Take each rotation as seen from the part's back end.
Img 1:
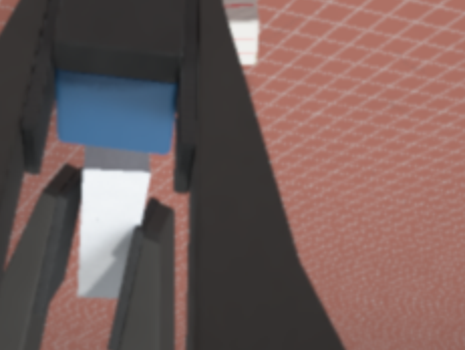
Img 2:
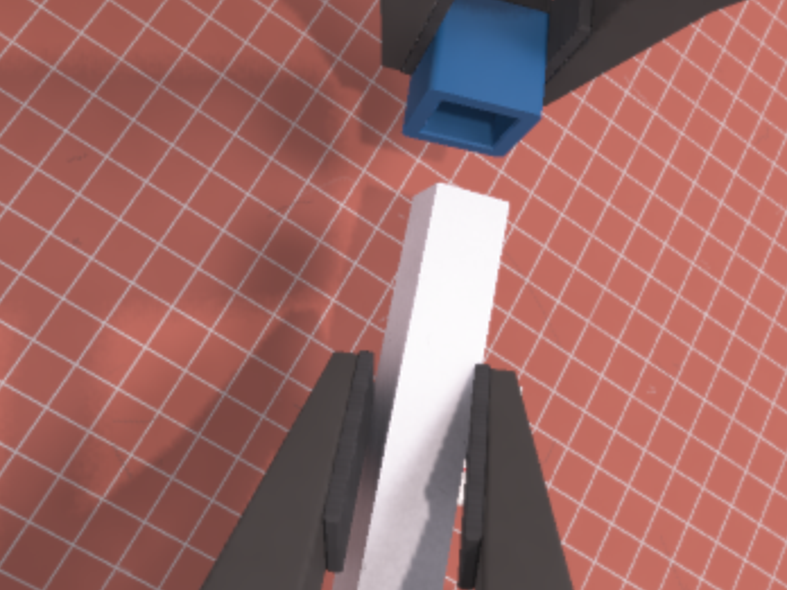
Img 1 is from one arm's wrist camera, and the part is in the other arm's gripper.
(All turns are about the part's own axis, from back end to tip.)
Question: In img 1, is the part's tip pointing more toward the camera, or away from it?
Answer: toward

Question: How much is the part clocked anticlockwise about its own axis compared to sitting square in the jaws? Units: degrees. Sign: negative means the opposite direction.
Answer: -22

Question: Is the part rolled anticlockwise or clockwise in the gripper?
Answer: clockwise
